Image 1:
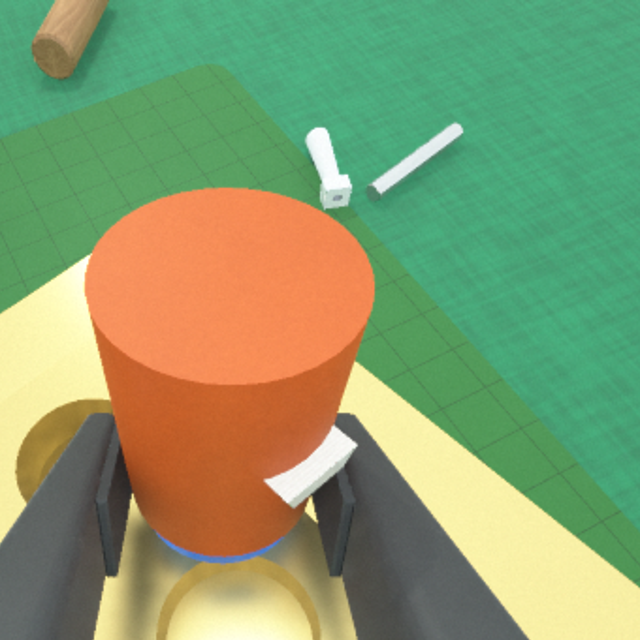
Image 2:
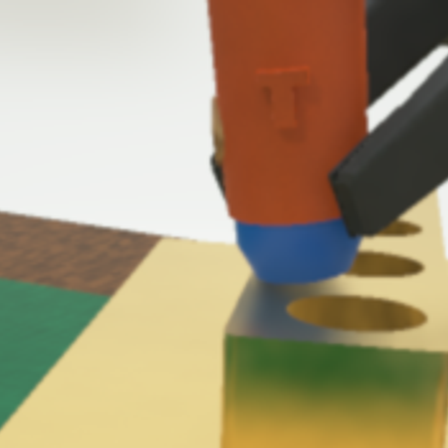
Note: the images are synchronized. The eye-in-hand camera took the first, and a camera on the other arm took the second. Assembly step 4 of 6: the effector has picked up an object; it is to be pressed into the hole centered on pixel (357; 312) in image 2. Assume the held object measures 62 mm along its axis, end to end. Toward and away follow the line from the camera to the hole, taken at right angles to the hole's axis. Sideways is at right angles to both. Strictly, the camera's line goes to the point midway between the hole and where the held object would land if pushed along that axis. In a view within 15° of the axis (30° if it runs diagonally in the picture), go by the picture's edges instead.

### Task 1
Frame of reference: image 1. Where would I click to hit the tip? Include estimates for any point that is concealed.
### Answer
(220, 506)

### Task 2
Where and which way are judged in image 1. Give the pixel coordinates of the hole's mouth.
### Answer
(84, 459)

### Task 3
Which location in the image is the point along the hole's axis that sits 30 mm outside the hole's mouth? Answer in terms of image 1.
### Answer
(41, 390)

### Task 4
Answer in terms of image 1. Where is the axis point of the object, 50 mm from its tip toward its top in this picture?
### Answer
(226, 342)

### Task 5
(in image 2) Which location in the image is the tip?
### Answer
(302, 270)

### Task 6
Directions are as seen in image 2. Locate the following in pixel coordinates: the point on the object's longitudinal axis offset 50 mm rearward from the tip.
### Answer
(287, 37)

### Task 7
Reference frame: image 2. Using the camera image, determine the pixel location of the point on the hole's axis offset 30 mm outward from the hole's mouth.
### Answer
(370, 168)

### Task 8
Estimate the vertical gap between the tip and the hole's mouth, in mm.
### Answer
2 mm

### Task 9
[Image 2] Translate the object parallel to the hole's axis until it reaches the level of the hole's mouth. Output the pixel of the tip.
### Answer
(302, 277)

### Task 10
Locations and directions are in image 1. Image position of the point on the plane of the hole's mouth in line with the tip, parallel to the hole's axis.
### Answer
(220, 509)

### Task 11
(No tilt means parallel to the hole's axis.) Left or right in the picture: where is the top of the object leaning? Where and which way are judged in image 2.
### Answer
Left

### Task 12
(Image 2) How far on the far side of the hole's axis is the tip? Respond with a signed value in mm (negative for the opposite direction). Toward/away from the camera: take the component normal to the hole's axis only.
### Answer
+31

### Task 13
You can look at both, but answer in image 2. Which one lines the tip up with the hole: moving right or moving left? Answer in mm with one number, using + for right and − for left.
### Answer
+14

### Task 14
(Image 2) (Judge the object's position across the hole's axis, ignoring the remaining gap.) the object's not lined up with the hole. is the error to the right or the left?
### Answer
to the left

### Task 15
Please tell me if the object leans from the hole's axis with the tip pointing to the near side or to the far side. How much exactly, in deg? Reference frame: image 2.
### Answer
Far side, 3°

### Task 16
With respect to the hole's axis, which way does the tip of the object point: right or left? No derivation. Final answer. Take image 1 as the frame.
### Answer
Left

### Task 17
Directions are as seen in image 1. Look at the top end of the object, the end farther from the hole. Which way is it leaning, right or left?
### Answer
Right

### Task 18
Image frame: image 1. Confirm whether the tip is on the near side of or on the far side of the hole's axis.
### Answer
Near side

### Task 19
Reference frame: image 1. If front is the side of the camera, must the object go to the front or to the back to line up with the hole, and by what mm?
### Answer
To the back, 24 mm.
